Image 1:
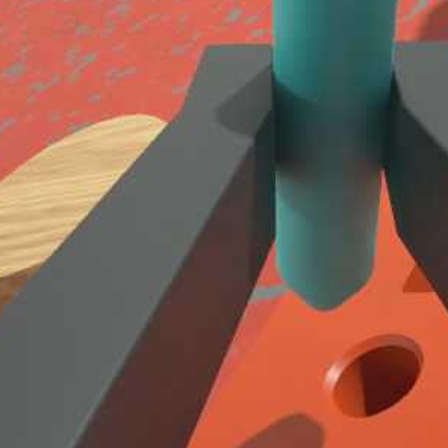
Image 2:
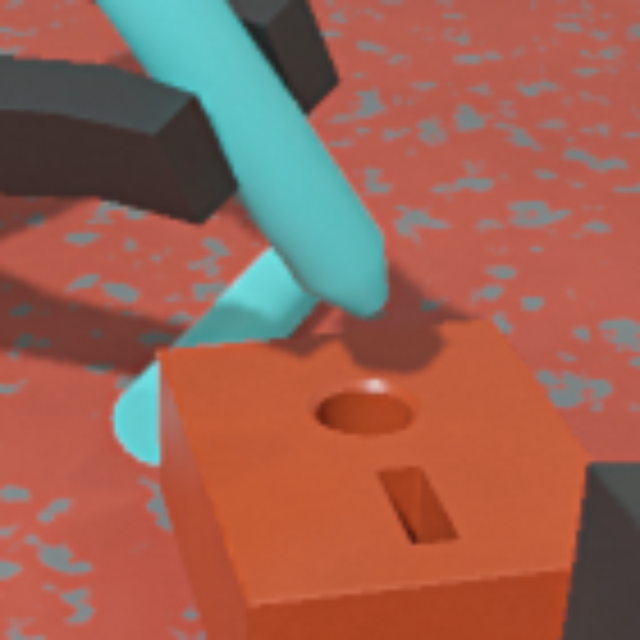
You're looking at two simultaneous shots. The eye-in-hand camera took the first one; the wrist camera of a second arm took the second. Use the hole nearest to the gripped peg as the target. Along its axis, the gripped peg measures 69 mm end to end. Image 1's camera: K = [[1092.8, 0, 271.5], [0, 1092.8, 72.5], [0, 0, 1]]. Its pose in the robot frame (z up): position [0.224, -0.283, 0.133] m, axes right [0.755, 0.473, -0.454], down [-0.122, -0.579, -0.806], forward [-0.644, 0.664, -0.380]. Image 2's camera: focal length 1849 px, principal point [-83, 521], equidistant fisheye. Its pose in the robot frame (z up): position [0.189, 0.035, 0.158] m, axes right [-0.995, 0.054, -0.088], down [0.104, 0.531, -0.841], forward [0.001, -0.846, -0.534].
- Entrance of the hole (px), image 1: [372, 374]
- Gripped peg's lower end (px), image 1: [323, 294]
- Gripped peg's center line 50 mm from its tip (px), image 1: [333, 40]
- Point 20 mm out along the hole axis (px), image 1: [314, 278]
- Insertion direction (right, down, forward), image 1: [0.45, 0.81, 0.38]
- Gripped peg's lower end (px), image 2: [369, 303]
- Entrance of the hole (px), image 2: [364, 406]
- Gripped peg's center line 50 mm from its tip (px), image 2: [175, 22]
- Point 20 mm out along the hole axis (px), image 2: [368, 282]
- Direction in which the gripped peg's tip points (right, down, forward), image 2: [0.60, 0.68, 0.41]
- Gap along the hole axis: 16.7 mm
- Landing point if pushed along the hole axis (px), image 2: [366, 406]
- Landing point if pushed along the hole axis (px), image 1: [371, 374]
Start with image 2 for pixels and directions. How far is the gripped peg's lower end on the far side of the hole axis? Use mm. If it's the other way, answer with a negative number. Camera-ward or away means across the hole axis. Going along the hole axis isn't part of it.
0.0
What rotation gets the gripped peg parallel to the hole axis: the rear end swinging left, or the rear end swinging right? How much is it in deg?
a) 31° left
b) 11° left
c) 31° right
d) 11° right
c
